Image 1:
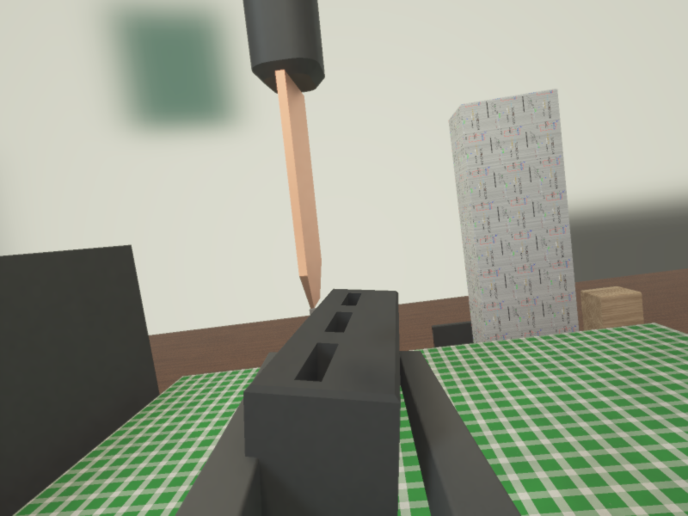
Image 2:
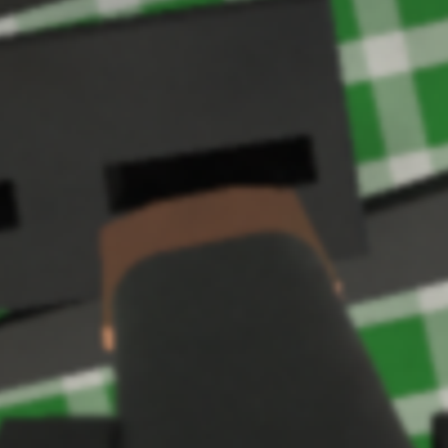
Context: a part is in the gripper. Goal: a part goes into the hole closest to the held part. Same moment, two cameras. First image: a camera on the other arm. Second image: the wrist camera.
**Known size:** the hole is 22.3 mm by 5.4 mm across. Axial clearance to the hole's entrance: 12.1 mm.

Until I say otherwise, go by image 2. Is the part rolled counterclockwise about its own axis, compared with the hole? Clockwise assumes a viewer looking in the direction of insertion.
yes
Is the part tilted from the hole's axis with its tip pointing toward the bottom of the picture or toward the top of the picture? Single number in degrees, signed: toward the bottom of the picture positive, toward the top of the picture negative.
-5
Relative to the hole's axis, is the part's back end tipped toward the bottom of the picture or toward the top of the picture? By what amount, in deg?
down, 5 deg
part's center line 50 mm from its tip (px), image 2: (227, 333)
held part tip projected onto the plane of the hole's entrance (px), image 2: (196, 187)
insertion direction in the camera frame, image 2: [0.00, 0.01, 1.00]
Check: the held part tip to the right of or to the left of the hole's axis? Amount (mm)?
left, 1.5 mm
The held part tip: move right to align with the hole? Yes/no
yes
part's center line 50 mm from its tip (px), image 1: (288, 58)
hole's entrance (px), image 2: (210, 174)
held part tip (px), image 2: (194, 200)
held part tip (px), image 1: (315, 303)
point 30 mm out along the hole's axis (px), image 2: (207, 207)
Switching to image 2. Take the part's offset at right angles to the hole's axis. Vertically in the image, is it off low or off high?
Low
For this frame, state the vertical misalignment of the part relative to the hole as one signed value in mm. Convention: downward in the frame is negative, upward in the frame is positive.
-1.3 mm
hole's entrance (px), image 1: (319, 359)
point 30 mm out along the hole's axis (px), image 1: (319, 220)
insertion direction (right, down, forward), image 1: [0.00, 0.99, 0.12]
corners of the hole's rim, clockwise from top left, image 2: (101, 164), (311, 133), (319, 183), (109, 215)
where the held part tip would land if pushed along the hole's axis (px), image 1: (315, 356)
